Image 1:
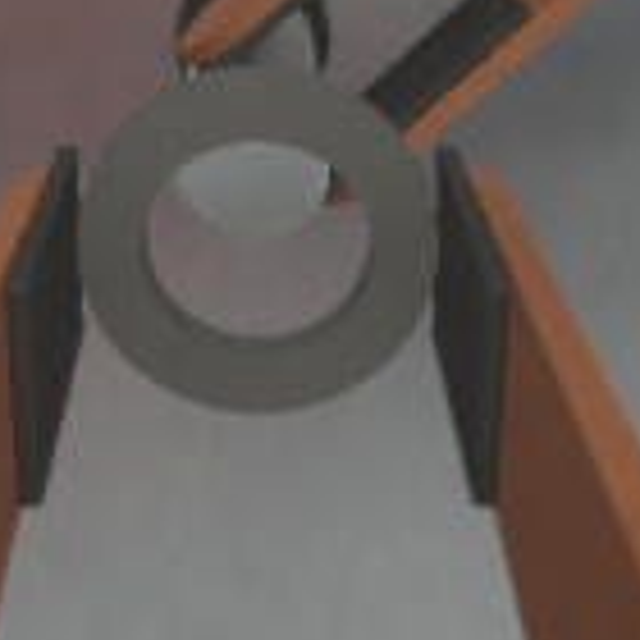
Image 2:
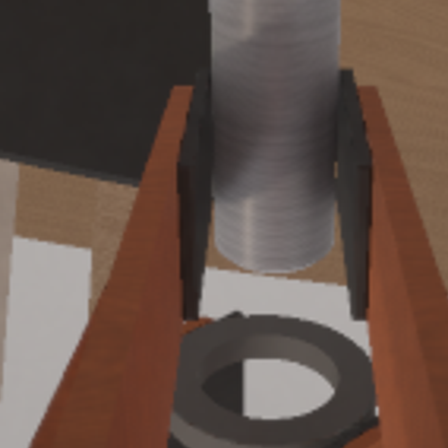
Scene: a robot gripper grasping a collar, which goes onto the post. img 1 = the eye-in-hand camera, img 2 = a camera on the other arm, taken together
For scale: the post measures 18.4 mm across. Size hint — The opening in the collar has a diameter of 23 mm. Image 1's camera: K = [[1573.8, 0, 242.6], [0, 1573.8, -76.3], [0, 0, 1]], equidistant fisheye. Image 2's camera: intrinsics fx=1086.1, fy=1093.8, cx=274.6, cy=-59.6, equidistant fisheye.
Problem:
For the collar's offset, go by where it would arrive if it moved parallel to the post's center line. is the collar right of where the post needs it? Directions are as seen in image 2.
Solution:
no
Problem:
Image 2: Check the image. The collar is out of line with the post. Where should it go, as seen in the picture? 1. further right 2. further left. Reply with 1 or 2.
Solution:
1
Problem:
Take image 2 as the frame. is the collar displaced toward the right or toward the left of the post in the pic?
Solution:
toward the left
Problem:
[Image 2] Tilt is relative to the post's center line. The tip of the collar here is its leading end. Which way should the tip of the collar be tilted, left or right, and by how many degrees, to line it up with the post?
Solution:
Left, 2 degrees
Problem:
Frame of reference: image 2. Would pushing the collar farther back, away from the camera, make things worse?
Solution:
No
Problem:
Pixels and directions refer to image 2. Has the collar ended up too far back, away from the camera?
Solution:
No
